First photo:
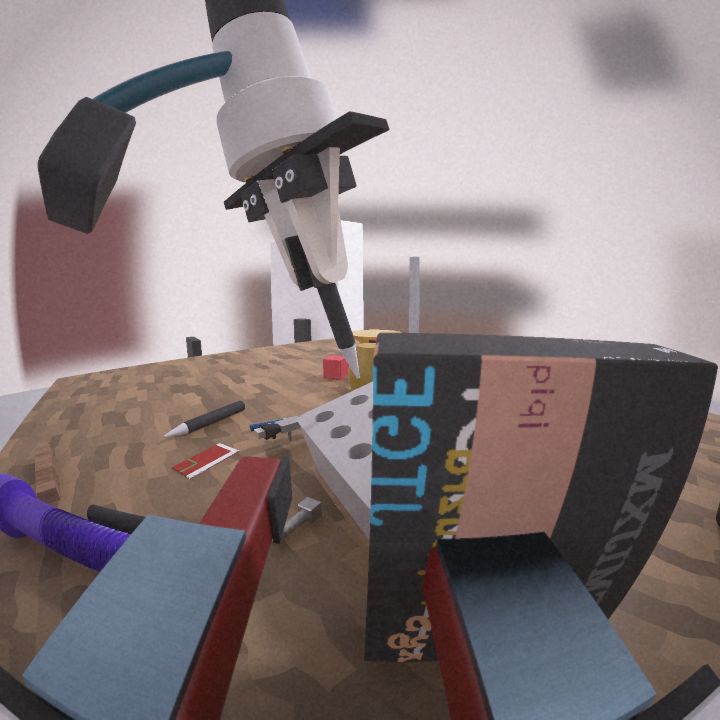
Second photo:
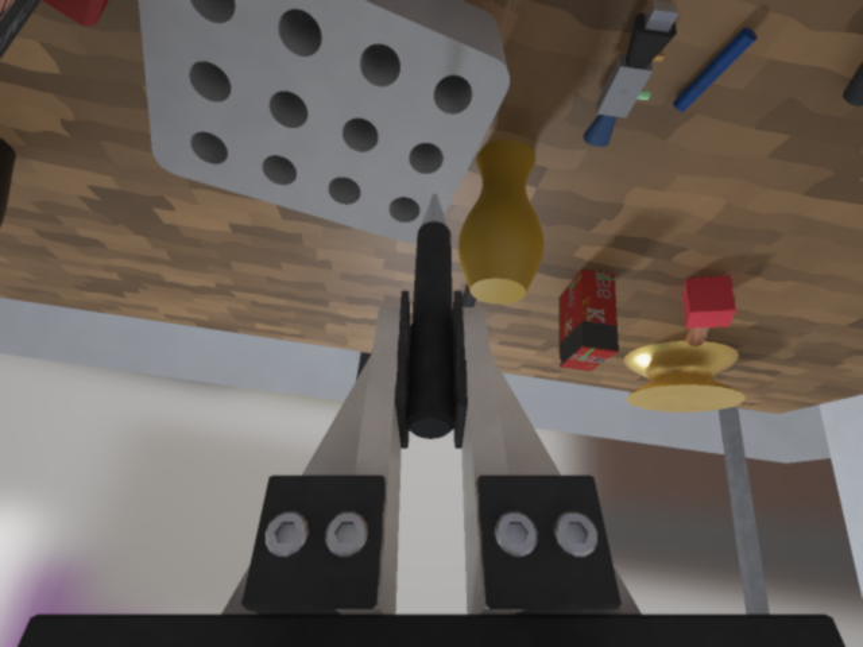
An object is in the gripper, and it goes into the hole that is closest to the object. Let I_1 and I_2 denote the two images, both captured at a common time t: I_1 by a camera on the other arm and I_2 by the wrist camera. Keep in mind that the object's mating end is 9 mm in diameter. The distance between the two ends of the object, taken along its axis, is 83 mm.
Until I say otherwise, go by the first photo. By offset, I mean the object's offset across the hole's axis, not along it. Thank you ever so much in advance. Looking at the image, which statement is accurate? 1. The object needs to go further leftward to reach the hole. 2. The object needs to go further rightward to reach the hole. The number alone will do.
1
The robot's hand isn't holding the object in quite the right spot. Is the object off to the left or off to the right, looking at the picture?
It's off to the right.
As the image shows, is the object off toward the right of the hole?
Yes
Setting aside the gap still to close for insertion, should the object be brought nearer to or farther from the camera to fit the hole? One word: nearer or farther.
nearer
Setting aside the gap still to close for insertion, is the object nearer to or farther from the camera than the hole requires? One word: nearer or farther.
farther
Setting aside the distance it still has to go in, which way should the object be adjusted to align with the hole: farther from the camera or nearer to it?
Nearer
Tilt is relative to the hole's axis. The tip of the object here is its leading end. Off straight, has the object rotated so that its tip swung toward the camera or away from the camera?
Away from the camera
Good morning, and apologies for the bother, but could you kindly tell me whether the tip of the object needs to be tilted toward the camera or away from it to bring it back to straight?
Toward
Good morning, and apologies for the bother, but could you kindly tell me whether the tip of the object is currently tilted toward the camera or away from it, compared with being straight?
Away
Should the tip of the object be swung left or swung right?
It should be swung left.
